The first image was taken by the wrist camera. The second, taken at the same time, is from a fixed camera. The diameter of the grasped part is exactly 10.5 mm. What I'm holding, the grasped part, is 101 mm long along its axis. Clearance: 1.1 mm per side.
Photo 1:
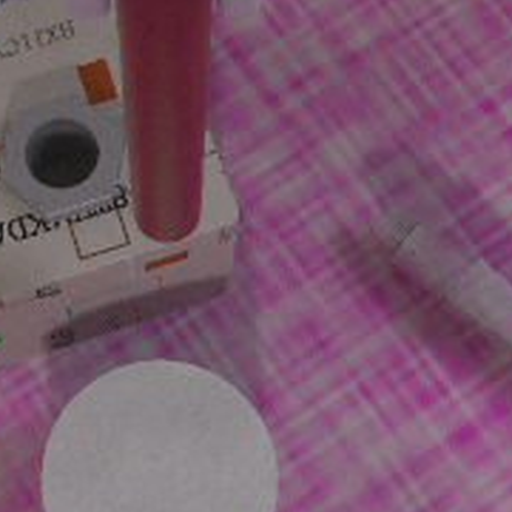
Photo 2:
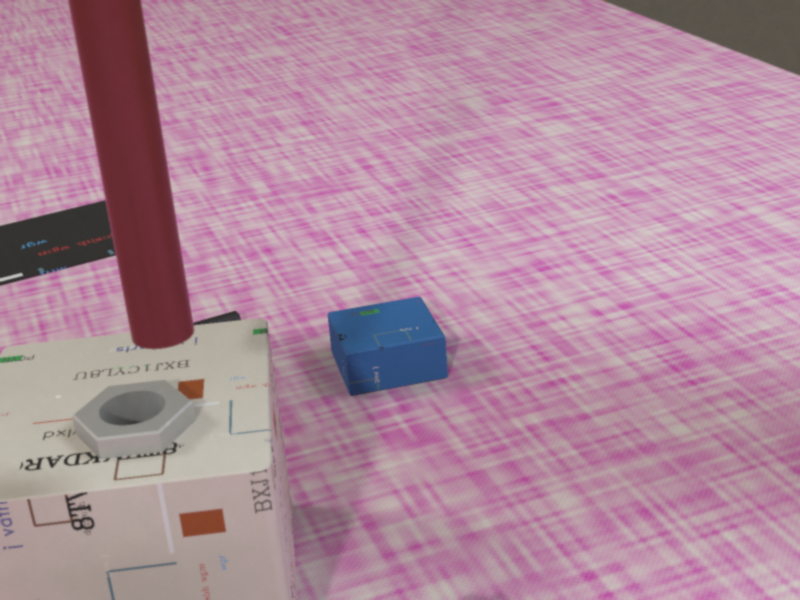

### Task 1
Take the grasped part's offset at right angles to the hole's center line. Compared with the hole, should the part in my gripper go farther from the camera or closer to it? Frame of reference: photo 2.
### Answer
It should go farther from the camera.
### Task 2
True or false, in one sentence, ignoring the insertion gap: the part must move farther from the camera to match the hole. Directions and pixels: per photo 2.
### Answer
True, it must move farther from the camera.
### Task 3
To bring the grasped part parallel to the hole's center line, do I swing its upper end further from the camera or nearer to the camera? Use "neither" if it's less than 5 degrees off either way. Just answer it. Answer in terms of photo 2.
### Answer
neither
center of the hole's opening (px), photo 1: (61, 153)
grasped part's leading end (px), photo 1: (166, 209)
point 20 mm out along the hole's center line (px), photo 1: (53, 113)
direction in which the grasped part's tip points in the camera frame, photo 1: [0.01, 0.37, 0.93]
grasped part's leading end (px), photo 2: (163, 334)
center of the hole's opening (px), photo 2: (132, 407)
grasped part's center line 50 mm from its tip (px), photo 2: (111, 40)
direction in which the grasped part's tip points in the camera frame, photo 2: [0.07, 0.89, 0.44]
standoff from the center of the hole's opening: 26.6 mm
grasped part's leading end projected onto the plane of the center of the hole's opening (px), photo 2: (186, 466)
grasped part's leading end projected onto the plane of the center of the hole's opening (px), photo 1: (167, 255)
